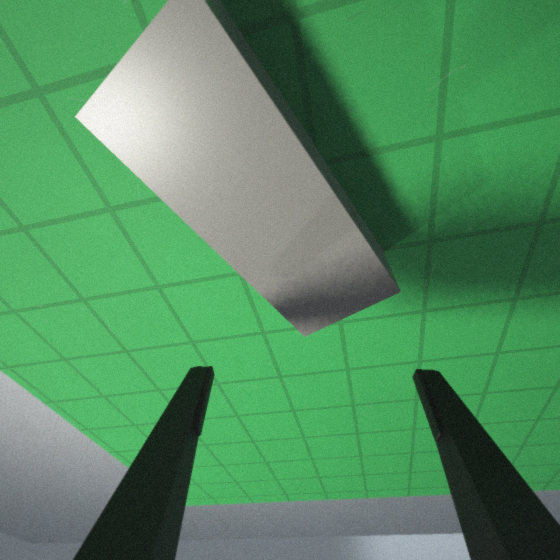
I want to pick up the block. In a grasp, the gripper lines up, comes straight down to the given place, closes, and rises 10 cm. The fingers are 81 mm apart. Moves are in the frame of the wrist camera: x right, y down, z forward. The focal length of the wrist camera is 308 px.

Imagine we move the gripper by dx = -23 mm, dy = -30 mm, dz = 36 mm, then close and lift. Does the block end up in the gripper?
No

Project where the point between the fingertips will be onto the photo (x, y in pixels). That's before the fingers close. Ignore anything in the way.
(260, 292)

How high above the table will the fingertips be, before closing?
10 mm

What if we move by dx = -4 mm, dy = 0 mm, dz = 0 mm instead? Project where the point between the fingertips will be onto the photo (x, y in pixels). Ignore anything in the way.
(302, 371)

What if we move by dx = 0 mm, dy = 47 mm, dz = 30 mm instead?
(306, 447)

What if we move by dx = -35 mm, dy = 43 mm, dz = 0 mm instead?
(226, 478)

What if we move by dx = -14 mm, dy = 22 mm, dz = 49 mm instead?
(278, 383)
